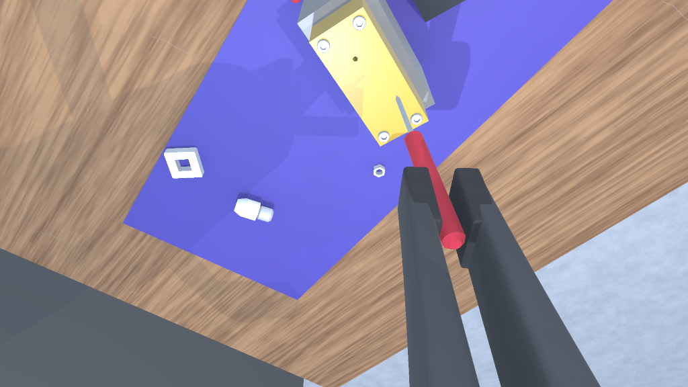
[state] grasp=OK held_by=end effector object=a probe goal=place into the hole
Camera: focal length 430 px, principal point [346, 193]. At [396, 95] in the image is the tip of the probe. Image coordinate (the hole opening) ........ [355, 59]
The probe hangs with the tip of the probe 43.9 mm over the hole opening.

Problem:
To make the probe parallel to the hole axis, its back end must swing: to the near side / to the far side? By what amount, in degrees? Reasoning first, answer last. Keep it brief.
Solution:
Leading end at [396, 95]
50 mm back along its center line: [421, 158]
If it were straight, that would be at [409, 155]
The difference has a component of 5.5 px to the far side
At about 2.23 px/mm, that's 5.5 / 2.23 = 2.5 mm
Its back end leans asin(2.5 / 50) = 3° that way, so its leading end points to the near side
=> near side, 3°
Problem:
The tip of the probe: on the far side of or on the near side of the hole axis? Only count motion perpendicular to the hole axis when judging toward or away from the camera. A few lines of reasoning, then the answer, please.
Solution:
Leading end at [396, 95], hole at [355, 59]
Gap along the axis ≈ 43.9 mm
Pushed straight in, it lands at [388, 60]
Its miss has a component of 6.7 px to the far side
Scale that way ≈ 1.8 px/mm
Offset = 6.7 / 1.8 = 3.7 mm
=> far side
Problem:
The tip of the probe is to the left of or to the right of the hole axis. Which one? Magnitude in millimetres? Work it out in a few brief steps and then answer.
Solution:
Leading end at [396, 95], hole at [355, 59]
Gap along the axis ≈ 43.9 mm
Pushed straight in, it lands at [388, 60]
Its miss has a component of 33.0 px right
Scale that way ≈ 1.86 px/mm
Offset = 33.0 / 1.86 = 17.7 mm
=> right, 17.7 mm
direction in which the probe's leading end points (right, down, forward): [-0.10, -0.64, 0.76]
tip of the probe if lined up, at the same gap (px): [357, 94]
